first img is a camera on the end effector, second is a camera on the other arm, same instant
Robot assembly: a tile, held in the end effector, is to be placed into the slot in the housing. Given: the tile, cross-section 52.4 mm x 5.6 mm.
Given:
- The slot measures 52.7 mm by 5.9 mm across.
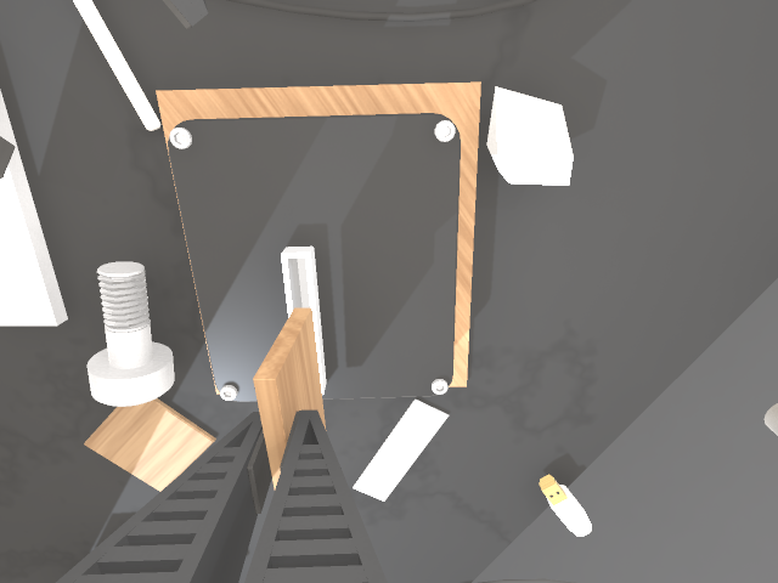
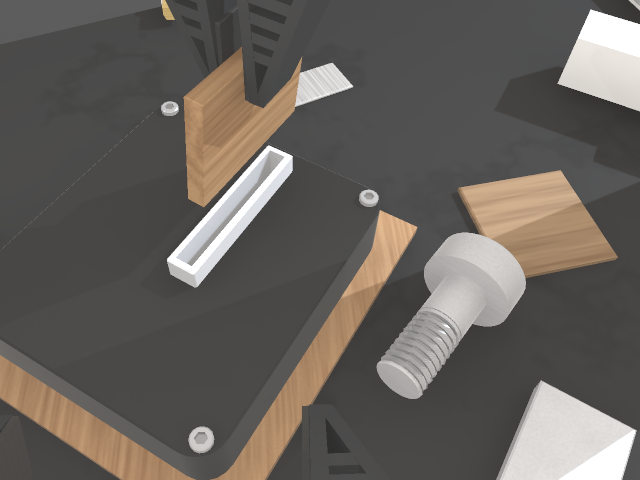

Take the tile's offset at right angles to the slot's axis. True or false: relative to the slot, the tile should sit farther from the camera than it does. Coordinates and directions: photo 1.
False
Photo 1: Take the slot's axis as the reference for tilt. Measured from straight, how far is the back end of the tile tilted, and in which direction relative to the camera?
4°, away from the camera
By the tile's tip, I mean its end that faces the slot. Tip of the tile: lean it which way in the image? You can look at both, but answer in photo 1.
Left
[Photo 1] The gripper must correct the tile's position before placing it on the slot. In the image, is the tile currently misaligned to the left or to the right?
To the right
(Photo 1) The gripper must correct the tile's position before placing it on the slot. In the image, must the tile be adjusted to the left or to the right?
To the left
